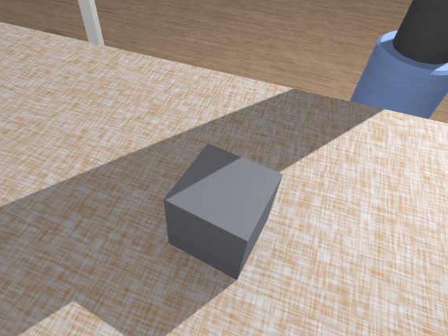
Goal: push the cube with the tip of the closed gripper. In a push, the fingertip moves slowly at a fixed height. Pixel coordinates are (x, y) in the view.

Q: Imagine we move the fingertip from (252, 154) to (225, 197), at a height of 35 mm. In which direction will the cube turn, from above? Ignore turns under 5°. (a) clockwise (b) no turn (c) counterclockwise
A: b
